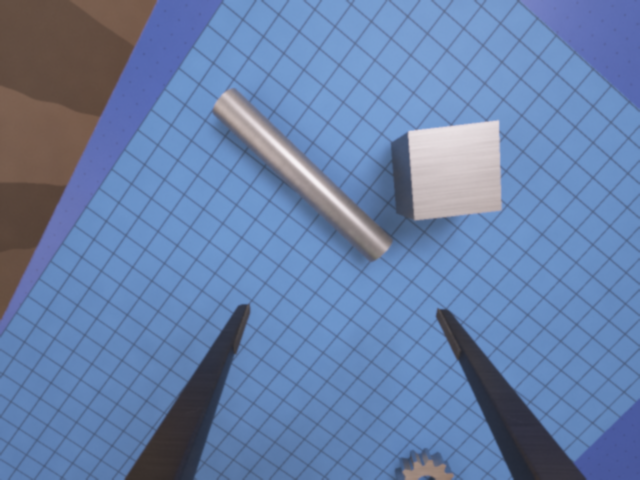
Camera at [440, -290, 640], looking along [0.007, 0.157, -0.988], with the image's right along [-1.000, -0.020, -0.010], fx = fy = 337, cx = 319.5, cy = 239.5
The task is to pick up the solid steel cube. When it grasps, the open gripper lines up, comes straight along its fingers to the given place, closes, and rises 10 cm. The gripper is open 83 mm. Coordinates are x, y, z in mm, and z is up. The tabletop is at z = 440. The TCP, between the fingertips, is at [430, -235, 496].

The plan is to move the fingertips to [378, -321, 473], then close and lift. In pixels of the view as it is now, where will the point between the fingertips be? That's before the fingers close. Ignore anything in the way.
[456, 120]

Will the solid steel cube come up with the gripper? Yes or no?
No

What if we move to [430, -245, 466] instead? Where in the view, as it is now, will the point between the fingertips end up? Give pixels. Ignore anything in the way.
[340, 271]

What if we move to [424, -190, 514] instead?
[356, 429]
